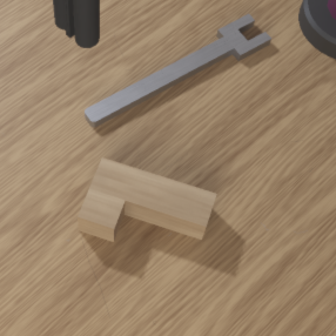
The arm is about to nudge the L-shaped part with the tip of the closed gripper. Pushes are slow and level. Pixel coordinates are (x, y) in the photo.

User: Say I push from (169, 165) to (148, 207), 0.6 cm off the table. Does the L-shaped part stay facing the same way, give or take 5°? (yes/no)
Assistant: no
